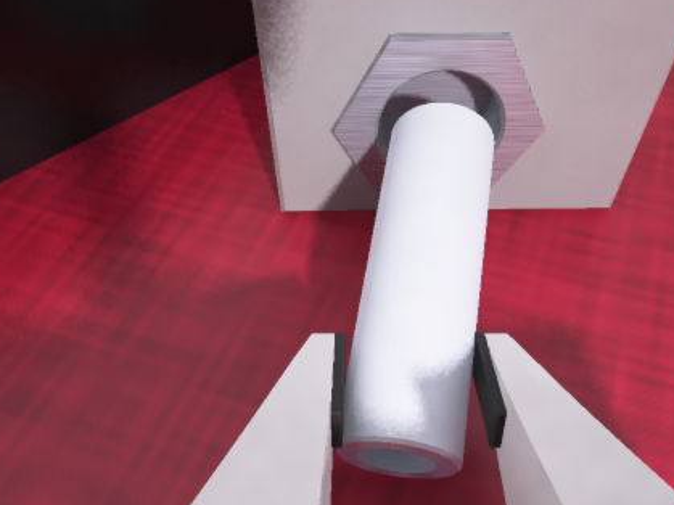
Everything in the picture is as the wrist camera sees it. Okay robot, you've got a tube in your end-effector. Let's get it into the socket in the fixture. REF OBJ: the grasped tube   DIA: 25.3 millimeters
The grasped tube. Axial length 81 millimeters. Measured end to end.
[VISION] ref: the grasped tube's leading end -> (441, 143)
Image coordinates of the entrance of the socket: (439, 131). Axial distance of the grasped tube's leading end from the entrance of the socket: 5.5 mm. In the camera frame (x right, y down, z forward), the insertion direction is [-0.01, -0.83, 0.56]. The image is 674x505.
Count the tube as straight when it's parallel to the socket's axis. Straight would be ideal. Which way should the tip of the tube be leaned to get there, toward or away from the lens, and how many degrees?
Away from the lens, 8°
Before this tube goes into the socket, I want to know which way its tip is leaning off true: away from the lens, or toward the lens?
Toward the lens
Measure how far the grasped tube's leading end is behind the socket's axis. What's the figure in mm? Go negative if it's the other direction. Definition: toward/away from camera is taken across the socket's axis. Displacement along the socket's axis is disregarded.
-0.5
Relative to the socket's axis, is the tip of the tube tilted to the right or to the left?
Right
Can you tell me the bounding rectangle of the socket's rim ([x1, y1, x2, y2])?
[378, 73, 501, 180]
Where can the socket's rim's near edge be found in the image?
(431, 74)
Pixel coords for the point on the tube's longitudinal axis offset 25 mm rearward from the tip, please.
(430, 226)
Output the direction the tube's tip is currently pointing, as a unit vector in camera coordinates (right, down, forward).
[0.16, -0.90, 0.40]
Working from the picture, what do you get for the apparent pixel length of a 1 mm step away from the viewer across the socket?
3.4
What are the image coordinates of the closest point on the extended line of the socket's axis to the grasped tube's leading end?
(441, 145)
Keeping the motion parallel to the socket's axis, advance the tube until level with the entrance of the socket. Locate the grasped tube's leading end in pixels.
(440, 129)
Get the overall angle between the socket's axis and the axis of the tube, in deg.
14°
